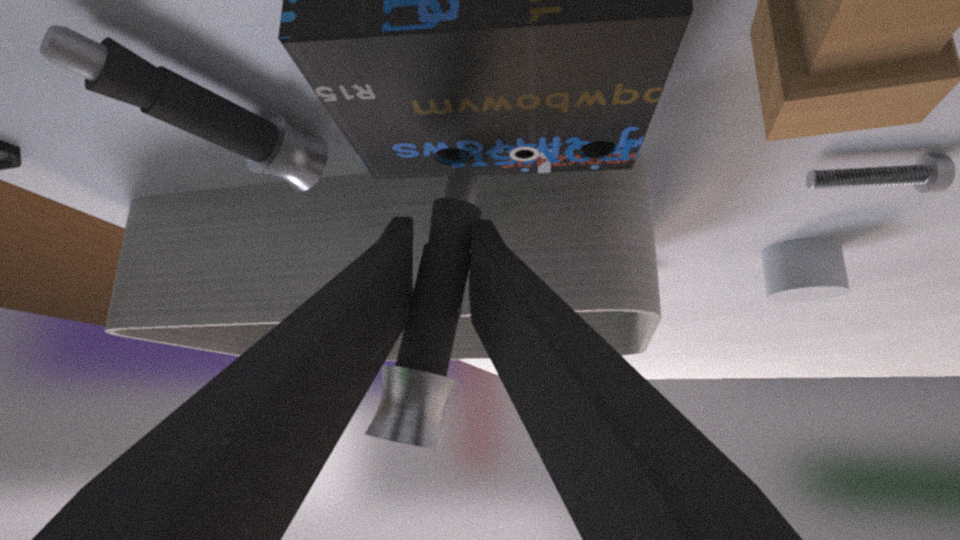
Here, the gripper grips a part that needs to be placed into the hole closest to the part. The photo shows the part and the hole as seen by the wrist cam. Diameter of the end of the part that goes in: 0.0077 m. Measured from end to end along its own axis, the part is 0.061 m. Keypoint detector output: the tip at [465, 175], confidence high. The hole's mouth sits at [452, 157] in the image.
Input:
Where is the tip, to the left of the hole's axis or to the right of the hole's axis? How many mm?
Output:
3.0 mm right
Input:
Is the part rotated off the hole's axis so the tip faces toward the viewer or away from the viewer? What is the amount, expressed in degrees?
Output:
1 degree away
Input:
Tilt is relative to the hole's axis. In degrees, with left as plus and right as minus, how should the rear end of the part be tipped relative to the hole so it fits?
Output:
-11°
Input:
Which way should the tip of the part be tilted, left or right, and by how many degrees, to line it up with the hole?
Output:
Left, 11 degrees
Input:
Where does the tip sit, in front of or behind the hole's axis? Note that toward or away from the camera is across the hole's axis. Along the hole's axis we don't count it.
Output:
Behind
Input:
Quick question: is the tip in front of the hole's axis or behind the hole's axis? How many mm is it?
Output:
3.2 mm behind
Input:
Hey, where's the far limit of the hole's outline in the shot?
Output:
[452, 165]
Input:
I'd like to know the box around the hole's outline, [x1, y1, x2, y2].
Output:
[435, 148, 470, 165]
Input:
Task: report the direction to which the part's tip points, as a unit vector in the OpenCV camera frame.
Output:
[0.19, -0.94, 0.28]
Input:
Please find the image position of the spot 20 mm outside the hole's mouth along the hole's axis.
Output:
[450, 238]
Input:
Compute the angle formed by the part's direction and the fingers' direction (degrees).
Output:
51
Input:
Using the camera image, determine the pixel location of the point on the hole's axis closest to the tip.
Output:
[452, 169]
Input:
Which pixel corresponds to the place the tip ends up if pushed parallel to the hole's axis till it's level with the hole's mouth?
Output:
[465, 163]
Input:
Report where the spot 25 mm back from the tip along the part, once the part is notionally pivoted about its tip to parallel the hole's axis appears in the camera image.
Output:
[463, 277]
